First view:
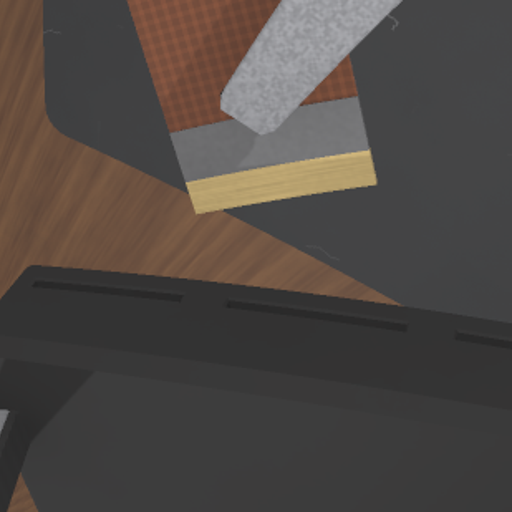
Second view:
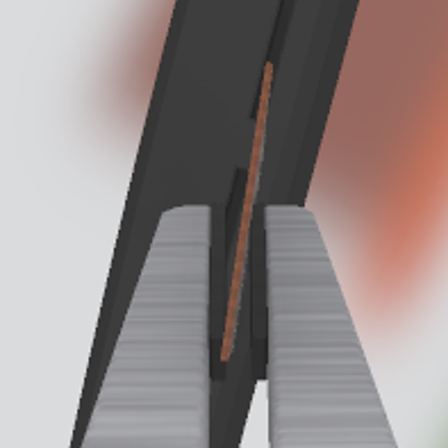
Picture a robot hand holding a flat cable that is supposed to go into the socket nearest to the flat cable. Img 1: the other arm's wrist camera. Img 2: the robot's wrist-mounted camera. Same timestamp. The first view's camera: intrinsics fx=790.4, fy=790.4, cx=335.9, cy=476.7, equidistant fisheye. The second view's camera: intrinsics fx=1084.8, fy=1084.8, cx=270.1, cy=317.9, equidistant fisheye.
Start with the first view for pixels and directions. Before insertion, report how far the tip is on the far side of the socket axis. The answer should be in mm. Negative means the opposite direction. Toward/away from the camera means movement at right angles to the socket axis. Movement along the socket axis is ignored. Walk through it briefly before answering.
Tip at [284, 197], socket at [314, 313]
Gap along the axis ≈ 12.8 mm
Pushed straight in, it lands at [289, 290]
Its miss has a component of 23.5 px away from the camera
Scale that way ≈ 5.13 px/mm
Offset = 23.5 / 5.13 = 4.6 mm
=> 4.6
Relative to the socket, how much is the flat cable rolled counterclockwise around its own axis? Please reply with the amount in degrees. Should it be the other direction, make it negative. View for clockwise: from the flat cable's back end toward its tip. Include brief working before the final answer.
Across its tip, its midline runs from [197, 212] to [376, 183]
Matched to the socket, that would run from [200, 208] to [374, 187]
So it's rolled about 7° counterclockwise
=> 7
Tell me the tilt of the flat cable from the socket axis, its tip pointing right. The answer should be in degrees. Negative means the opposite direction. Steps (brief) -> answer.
Tip at [284, 197]
20 mm back along its center line: [236, 23]
If it were straight, that would be at [275, 23]
The difference has a component of 40.6 px left
At about 10.29 px/mm, that's 40.6 / 10.29 = 3.9 mm
Its back end leans asin(3.9 / 20) = 11° that way, so its tip points right
=> 11
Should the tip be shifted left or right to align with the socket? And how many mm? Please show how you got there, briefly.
Tip at [284, 197], socket at [314, 313]
Gap along the axis ≈ 12.8 mm
Pushed straight in, it lands at [289, 290]
Its miss has a component of 24.0 px left
Scale that way ≈ 8.6 px/mm
Offset = 24.0 / 8.6 = 2.8 mm
=> Right, 2.8 mm
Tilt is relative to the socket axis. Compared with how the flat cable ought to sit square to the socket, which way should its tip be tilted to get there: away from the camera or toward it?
Away from the camera
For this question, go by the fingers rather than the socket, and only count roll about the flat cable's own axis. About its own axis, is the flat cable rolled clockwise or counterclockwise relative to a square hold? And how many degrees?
Clockwise, 9 degrees
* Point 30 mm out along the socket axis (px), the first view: [306, 63]
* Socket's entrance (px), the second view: [219, 260]
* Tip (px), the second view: [244, 249]
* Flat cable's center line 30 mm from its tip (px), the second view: [246, 219]
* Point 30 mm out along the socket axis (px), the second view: [167, 308]
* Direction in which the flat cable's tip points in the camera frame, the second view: [-0.03, 0.01, 1.00]
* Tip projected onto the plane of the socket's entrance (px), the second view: [258, 234]
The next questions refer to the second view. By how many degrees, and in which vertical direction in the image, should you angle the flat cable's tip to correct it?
12° up
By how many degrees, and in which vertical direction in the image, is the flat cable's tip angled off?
12° down
